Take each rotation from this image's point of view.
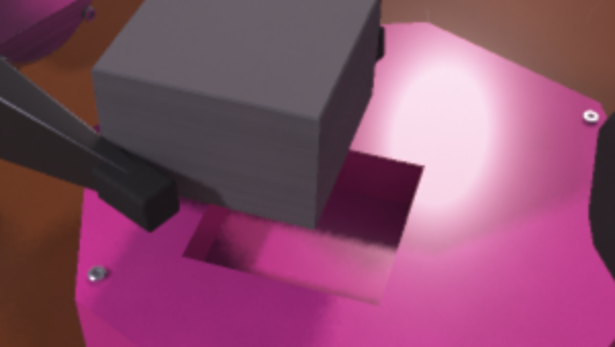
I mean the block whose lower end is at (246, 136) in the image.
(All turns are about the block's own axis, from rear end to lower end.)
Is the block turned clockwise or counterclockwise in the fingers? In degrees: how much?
24 degrees counterclockwise
